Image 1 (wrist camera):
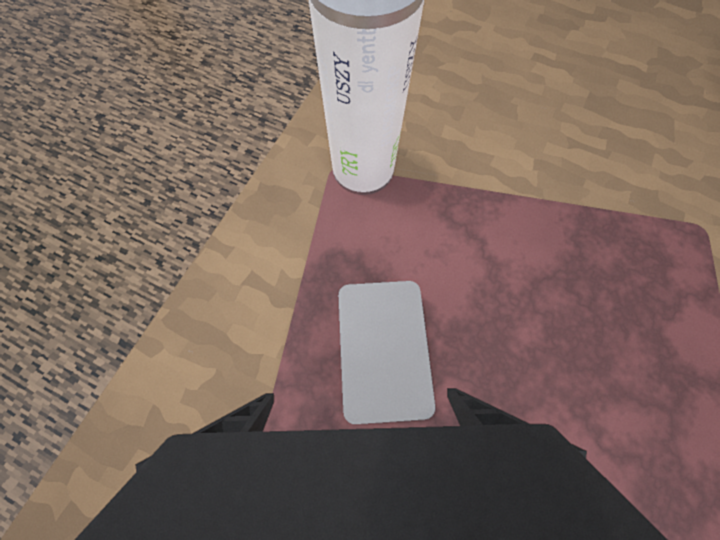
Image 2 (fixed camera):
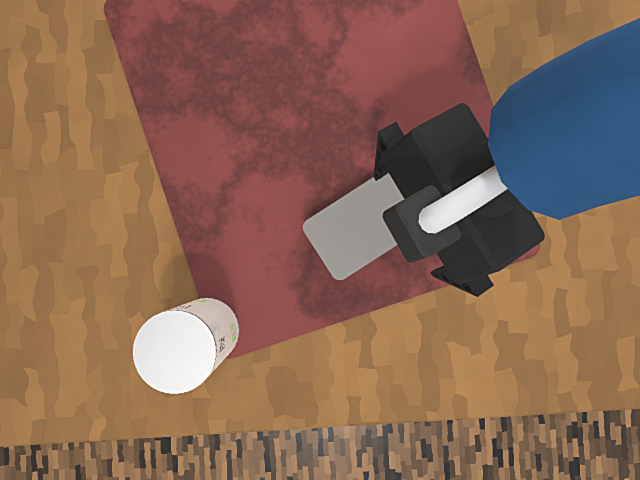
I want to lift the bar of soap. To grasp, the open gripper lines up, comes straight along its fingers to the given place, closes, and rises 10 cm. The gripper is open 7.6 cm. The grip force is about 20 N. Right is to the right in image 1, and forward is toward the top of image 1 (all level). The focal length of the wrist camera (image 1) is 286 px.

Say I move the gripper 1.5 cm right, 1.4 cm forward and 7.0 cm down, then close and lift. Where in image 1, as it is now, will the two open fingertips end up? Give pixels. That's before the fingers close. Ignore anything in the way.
[327, 361] and [437, 358]

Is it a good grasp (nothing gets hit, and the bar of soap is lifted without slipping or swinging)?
Yes

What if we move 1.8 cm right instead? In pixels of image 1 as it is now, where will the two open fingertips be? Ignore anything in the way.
[315, 397] and [487, 392]

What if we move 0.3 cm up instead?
[272, 397] and [448, 392]

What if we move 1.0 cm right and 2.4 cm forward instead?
[300, 340] and [464, 335]

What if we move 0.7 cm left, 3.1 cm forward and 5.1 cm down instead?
[290, 334] and [408, 331]

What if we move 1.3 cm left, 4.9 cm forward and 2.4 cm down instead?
[271, 298] and [404, 295]

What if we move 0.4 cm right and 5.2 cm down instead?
[305, 386] and [429, 382]
